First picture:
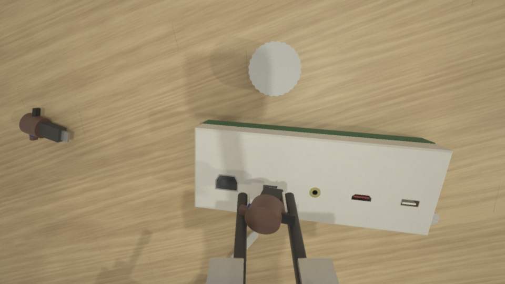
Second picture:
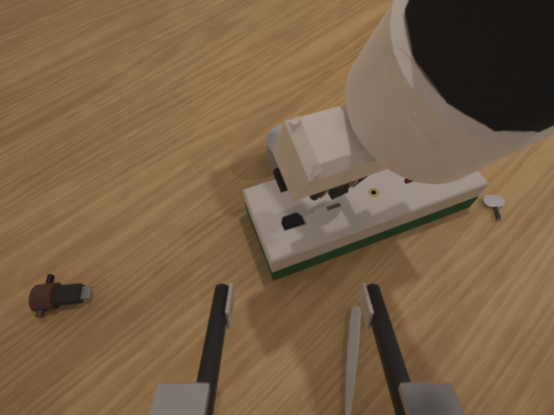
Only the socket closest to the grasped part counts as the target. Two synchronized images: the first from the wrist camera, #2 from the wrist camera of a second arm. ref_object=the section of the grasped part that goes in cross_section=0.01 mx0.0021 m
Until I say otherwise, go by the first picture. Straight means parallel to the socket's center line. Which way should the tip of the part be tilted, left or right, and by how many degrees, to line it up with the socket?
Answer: Left, 9 degrees
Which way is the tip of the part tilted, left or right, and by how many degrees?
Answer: Right, 9 degrees
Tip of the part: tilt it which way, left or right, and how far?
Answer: 9° to the left
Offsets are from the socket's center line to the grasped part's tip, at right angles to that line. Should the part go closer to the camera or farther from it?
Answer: Farther
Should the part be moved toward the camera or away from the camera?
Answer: away from the camera
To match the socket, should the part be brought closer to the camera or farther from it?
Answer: Farther
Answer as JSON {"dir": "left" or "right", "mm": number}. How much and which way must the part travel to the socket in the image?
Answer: {"dir": "left", "mm": 4}
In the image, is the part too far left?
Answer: No
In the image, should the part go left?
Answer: Yes
